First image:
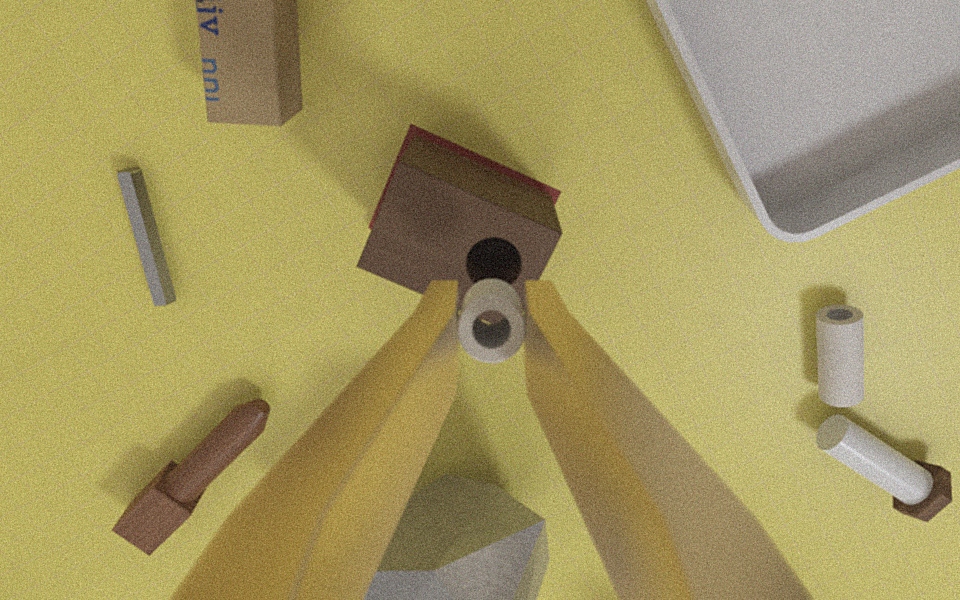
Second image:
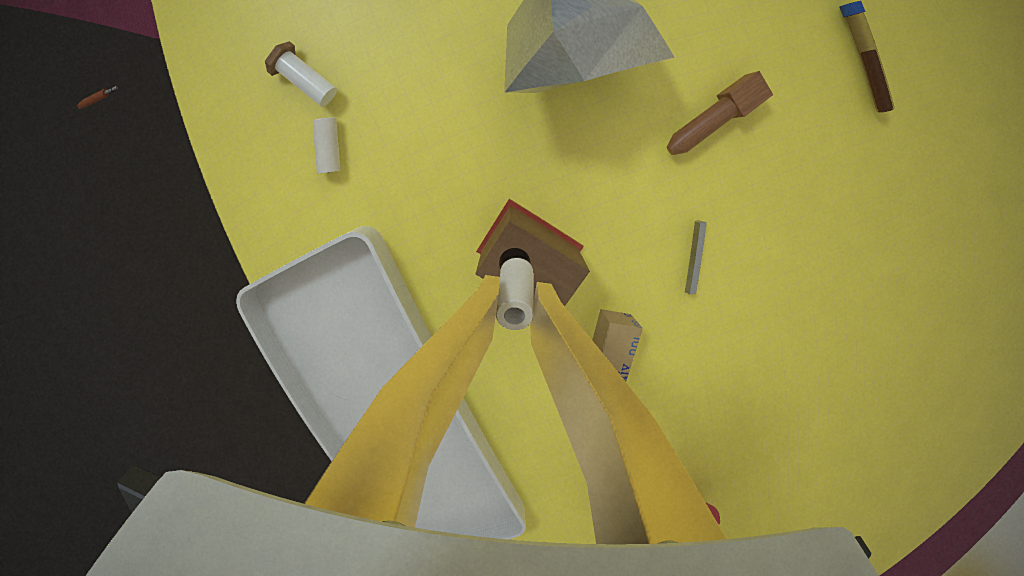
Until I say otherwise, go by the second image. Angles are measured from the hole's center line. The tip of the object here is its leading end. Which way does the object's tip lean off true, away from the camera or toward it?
Toward

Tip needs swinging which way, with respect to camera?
Away from the camera.

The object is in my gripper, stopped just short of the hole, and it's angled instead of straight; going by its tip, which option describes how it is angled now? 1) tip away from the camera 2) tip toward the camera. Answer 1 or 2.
2

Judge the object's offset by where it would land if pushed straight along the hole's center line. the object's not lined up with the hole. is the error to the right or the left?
to the right

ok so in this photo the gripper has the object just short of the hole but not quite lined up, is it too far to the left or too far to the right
too far to the right

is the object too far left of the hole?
no

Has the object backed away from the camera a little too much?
No

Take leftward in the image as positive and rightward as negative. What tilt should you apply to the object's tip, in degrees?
2°

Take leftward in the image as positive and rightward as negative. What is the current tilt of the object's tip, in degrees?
-2°
